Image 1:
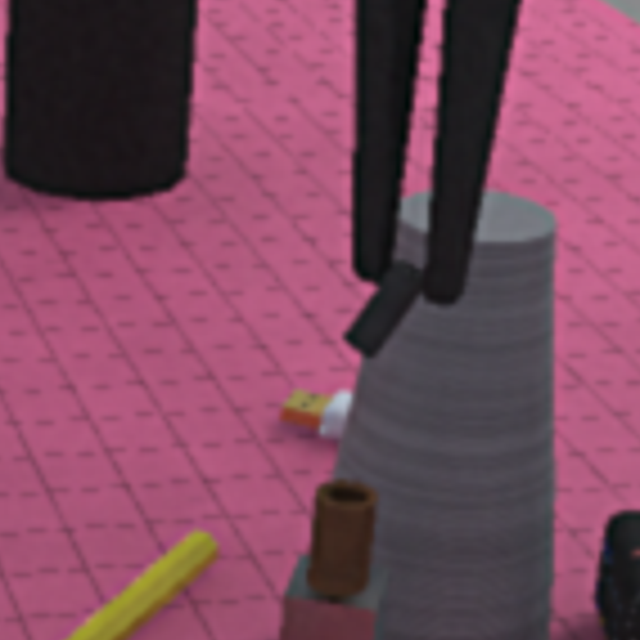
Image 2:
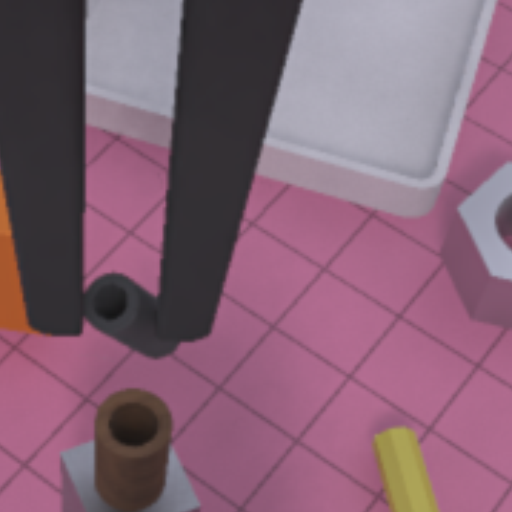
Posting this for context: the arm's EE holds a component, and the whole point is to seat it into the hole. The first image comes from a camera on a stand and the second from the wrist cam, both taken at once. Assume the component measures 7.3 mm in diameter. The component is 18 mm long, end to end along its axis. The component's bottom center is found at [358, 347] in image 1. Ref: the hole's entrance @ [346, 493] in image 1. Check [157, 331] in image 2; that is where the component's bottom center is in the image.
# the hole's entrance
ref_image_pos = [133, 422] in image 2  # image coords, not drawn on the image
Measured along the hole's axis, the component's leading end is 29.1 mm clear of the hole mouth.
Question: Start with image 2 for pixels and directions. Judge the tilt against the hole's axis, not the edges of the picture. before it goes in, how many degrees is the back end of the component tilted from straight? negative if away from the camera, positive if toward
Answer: +23°

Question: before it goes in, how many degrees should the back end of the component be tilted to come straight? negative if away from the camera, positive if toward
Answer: -23°

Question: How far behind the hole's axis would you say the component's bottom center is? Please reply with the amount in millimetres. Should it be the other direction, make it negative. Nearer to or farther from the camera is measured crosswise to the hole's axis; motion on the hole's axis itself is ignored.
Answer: -2.3

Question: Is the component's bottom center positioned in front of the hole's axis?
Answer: yes

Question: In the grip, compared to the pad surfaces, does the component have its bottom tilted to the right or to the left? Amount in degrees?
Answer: 20° right

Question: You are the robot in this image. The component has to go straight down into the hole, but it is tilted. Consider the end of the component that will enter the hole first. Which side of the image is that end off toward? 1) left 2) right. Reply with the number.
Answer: 2

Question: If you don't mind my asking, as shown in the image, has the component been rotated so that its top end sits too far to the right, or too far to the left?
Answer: Its top end sits 19° too far to the left.
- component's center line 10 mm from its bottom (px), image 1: [389, 304]
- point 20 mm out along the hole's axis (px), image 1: [356, 398]
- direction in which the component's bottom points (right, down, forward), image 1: [-0.51, 0.78, 0.37]
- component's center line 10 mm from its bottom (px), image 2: [132, 315]
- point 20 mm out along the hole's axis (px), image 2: [138, 352]
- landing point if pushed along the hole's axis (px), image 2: [147, 436]
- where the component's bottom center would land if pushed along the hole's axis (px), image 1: [344, 486]

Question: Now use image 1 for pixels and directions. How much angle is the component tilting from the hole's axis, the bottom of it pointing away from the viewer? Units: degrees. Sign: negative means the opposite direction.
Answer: -8

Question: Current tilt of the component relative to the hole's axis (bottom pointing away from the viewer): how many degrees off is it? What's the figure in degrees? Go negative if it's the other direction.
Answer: -8
